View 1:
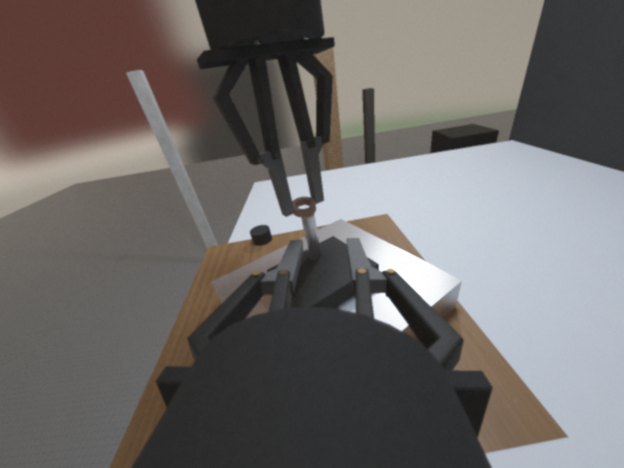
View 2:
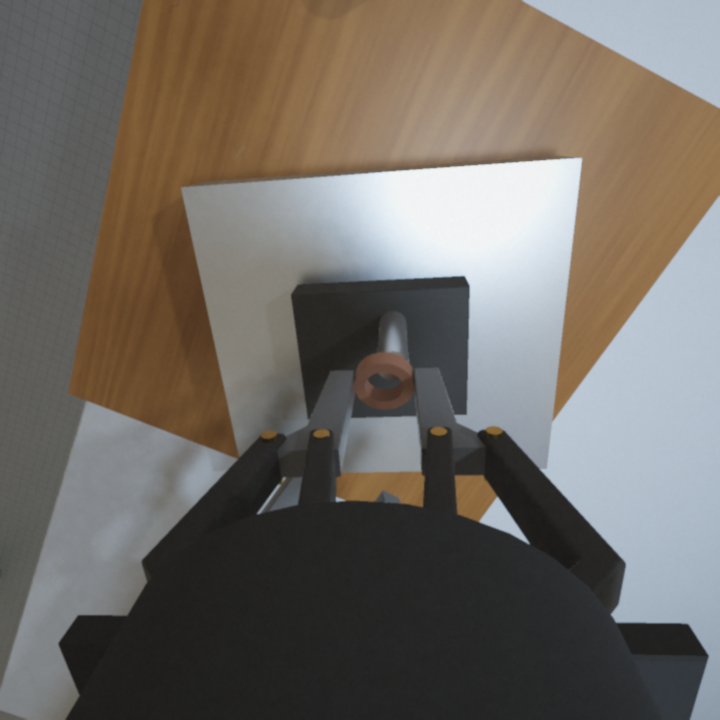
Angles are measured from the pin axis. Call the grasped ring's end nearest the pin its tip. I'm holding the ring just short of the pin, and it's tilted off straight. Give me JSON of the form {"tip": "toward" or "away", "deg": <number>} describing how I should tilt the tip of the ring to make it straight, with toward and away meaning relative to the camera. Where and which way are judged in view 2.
{"tip": "away", "deg": 12}

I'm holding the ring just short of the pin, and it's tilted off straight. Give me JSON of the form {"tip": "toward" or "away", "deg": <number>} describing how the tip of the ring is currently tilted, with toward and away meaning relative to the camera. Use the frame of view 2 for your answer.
{"tip": "toward", "deg": 12}

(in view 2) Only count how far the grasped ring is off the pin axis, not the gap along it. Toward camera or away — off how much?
0.8 mm away from the camera.

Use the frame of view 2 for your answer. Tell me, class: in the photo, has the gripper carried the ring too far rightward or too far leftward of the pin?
It has carried it too far leftward.

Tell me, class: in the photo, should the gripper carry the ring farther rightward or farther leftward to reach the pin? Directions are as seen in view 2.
It should carry it farther rightward.

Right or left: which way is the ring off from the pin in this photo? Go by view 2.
It's off to the left.
